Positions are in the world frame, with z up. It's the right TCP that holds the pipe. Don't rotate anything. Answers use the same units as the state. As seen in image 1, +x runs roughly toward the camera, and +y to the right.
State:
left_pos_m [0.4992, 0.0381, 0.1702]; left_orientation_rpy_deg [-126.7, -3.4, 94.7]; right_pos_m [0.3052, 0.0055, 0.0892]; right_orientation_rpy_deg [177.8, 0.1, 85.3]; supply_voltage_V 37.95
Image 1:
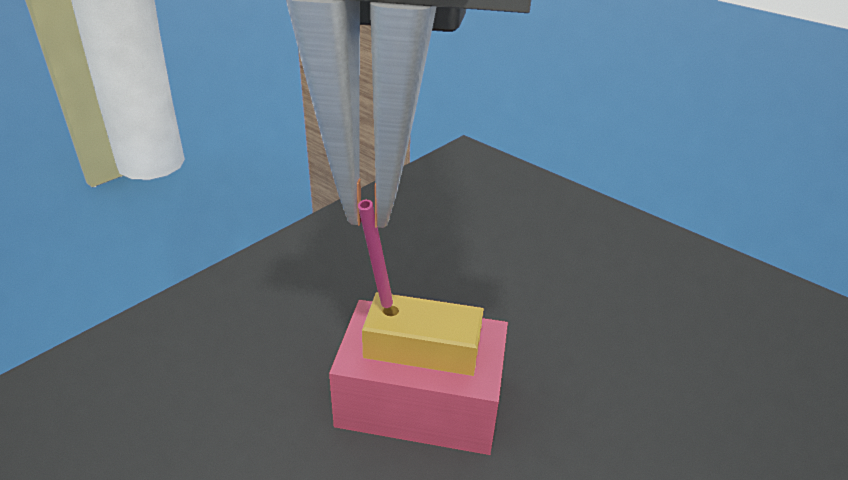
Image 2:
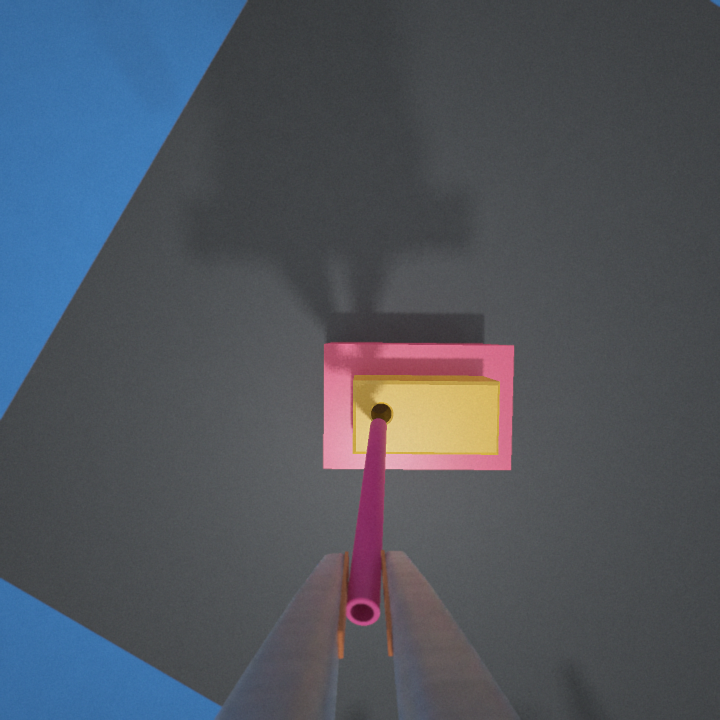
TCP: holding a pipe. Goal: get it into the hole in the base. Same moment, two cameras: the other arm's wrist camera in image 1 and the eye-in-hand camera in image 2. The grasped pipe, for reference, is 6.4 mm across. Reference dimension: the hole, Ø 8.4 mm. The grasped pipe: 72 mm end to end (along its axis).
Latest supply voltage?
37.95 V
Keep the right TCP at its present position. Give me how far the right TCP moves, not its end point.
[0.0000, 0.0000, 0.0000]
